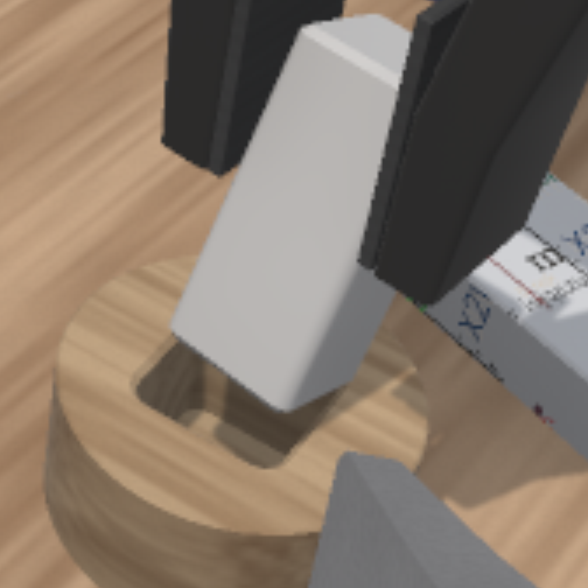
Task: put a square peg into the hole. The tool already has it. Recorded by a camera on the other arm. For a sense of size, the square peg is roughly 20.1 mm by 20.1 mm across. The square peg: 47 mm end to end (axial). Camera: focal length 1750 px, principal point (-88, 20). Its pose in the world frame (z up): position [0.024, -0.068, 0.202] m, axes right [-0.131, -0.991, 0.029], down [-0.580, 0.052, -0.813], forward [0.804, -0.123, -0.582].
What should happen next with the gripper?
Swing the square peg's top 12° left and 17° closer to the camera, pivoting on its tip. Turn it 8° counterclockwise, as seen from its top. Shift the square peg 1.7 mm left. Then guide it straight in.
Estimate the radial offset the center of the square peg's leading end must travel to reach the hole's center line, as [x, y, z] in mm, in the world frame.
[0.4, 1.7, 0.0]
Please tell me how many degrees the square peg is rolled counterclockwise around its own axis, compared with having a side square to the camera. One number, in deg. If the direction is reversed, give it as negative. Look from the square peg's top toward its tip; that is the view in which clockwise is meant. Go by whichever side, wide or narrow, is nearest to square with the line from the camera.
-21
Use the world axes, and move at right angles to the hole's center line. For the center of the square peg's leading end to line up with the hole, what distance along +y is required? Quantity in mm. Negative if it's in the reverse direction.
1.7
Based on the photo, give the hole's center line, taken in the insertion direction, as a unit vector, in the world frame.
[0.00, 0.00, -1.00]
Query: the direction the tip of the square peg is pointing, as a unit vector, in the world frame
[-0.17, 0.31, -0.94]
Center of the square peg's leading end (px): (257, 358)
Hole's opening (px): (239, 381)
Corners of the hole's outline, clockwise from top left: (210, 300), (349, 373), (272, 470), (128, 389)
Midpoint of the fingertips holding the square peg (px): (338, 181)
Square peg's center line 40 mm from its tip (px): (378, 102)
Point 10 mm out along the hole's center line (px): (250, 329)
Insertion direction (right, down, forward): [-0.03, 0.81, 0.58]
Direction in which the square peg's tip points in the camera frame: [-0.31, 0.88, 0.37]
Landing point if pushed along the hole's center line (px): (253, 382)
